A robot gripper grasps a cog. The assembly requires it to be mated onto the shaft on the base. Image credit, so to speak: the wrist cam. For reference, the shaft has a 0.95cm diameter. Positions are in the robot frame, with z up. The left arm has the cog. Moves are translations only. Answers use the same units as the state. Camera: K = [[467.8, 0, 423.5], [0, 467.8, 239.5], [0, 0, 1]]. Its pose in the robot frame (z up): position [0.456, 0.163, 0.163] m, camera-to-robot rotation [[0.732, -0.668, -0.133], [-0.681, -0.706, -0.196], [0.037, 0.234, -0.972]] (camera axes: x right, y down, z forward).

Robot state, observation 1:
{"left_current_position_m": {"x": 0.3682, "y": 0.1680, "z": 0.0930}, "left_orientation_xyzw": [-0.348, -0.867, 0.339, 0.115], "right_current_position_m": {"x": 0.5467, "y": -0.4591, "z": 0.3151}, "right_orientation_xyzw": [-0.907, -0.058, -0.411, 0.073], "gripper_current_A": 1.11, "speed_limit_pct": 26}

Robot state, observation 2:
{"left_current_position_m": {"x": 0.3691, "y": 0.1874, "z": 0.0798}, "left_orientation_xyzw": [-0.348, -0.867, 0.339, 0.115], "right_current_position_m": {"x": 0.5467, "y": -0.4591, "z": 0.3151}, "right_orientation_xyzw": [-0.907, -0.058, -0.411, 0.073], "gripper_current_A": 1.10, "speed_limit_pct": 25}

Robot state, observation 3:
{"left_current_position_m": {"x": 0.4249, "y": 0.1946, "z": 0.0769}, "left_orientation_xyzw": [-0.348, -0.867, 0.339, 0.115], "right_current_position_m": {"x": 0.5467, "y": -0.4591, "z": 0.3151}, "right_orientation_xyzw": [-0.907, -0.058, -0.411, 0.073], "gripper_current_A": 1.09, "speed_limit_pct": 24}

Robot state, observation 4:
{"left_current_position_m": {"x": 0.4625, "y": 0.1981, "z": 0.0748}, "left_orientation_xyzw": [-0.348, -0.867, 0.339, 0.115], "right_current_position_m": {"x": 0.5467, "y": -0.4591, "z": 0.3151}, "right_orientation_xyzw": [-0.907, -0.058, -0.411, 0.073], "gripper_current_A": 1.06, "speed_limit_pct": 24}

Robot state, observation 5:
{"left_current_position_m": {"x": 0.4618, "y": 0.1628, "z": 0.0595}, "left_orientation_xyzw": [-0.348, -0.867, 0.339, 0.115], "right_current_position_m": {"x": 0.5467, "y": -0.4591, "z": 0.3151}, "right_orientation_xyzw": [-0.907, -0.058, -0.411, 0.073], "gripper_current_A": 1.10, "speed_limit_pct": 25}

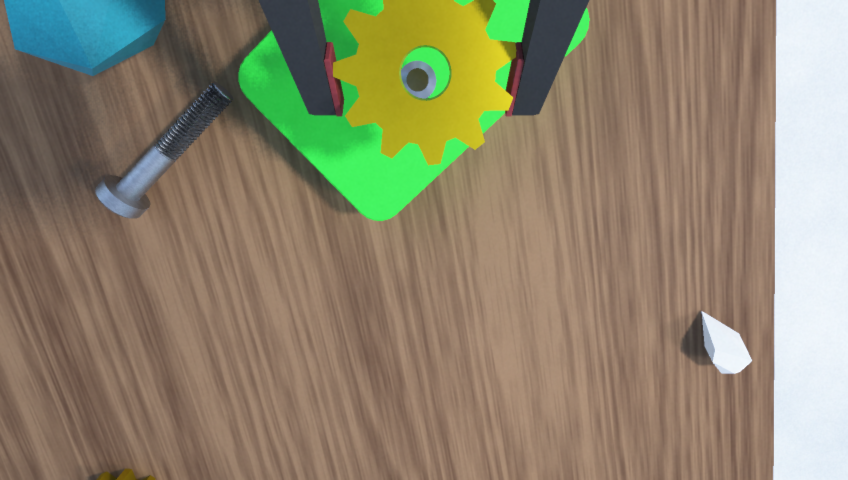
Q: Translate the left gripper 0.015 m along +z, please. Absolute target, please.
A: {"x": 0.4618, "y": 0.1628, "z": 0.0745}

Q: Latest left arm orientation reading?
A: [-0.348, -0.867, 0.339, 0.115]

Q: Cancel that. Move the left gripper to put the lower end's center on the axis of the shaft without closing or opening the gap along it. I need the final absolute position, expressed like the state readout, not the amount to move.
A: {"x": 0.4614, "y": 0.1640, "z": 0.0595}

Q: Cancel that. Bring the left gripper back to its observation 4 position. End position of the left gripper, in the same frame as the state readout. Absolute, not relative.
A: {"x": 0.4625, "y": 0.1981, "z": 0.0748}
